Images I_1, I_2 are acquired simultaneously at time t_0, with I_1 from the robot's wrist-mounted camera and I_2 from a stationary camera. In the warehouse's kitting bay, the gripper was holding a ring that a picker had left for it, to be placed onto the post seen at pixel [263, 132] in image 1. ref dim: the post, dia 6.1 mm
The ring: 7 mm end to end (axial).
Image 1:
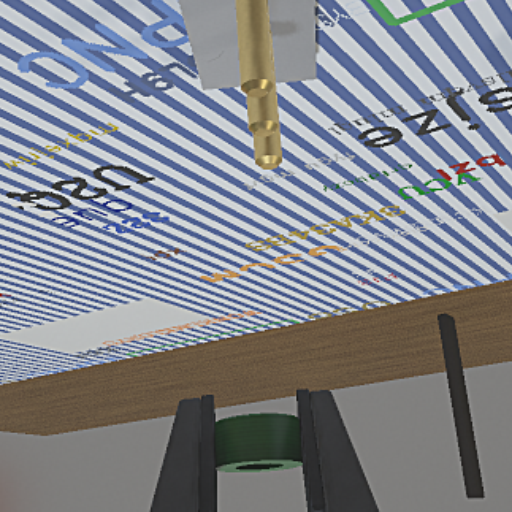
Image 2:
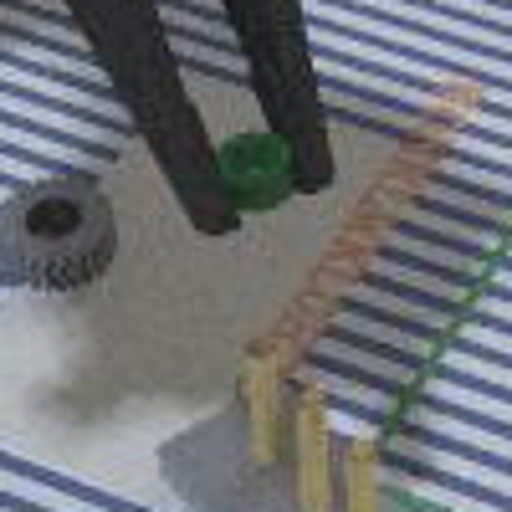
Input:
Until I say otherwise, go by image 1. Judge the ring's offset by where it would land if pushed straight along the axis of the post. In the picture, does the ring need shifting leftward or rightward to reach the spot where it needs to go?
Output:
It needs shifting rightward.
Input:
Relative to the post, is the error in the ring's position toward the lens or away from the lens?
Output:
Toward the lens
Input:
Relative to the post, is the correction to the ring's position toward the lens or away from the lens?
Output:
Away from the lens
